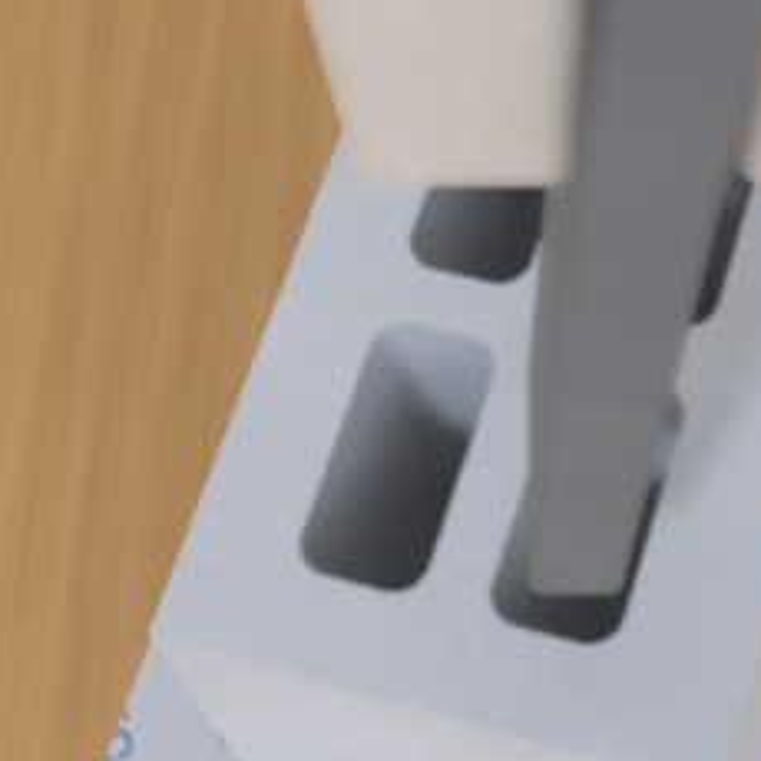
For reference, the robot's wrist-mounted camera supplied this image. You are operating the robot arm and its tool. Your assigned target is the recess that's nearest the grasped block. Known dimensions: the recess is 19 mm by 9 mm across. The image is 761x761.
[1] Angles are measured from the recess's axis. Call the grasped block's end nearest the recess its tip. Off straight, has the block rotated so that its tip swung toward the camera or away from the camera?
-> Away from the camera
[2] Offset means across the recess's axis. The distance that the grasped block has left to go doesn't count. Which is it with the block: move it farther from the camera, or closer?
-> Move it farther from the camera, 1.4 mm.
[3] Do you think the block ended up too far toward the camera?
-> Yes
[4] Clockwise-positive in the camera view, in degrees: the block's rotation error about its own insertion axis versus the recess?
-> -17°
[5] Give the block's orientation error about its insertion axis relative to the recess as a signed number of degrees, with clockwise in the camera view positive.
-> -17°
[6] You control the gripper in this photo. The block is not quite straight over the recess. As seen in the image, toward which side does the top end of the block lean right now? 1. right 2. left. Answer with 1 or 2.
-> 1
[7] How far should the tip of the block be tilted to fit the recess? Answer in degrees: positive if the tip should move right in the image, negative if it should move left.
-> +7°
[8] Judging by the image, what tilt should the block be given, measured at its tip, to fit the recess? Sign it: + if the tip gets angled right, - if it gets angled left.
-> 7°
